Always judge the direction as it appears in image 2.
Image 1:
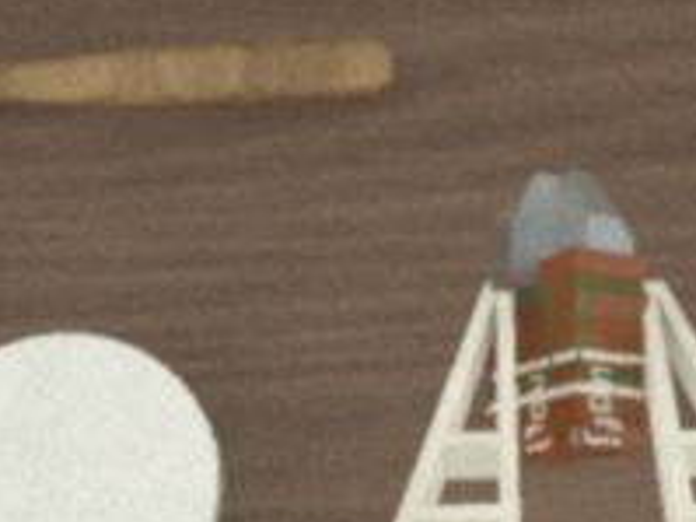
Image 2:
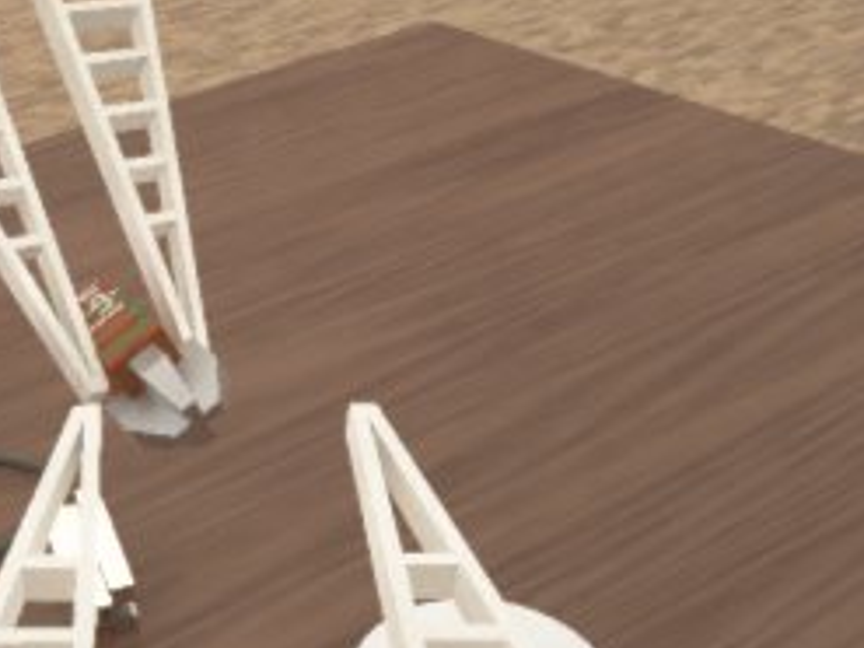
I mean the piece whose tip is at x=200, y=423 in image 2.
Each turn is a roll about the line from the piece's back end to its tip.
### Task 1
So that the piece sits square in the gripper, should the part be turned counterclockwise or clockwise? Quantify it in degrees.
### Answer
31° clockwise

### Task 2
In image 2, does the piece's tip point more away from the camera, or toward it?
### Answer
toward

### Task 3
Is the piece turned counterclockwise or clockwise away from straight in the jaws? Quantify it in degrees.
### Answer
31° counterclockwise
